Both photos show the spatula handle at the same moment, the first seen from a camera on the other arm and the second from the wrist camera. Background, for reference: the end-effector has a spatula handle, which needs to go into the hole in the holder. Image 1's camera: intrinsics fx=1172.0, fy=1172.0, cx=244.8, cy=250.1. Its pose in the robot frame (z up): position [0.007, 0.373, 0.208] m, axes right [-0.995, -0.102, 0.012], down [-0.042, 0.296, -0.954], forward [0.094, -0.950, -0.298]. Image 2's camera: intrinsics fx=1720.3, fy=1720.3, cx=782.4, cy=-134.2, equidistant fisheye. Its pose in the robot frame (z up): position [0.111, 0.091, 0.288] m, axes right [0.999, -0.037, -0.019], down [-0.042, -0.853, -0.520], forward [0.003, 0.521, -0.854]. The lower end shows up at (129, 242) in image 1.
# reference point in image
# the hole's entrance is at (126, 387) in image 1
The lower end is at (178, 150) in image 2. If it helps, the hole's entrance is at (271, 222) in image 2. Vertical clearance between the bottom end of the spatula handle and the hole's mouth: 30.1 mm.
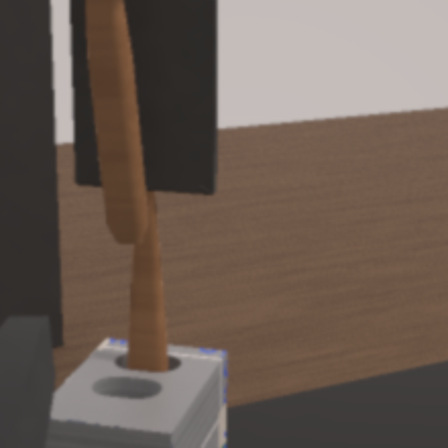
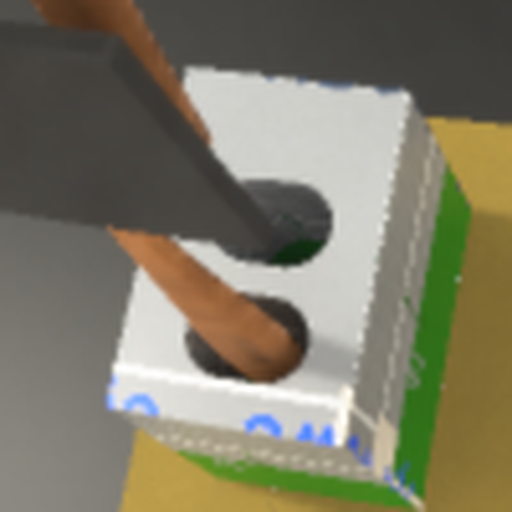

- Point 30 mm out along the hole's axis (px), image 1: (124, 247)
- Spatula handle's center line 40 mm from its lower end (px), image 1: (108, 41)
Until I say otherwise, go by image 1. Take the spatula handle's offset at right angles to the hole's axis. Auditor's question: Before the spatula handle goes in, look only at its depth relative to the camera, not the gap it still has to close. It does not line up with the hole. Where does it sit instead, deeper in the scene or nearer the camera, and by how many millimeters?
Deeper in the scene, 3.3 mm
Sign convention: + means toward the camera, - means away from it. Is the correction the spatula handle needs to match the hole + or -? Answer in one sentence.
The correction is +.
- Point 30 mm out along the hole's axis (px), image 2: (185, 118)
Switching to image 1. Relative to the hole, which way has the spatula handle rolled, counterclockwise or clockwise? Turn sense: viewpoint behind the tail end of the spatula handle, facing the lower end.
Clockwise
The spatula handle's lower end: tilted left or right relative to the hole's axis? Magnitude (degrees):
Right, 5°
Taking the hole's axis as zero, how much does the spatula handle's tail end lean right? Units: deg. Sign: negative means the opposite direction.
-5
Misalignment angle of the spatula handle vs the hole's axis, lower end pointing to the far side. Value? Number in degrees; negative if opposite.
-2
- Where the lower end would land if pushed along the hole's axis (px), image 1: (131, 380)
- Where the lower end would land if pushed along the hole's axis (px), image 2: (266, 250)
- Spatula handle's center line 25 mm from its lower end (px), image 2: (107, 41)
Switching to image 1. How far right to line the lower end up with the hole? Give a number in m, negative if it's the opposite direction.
-0.0010
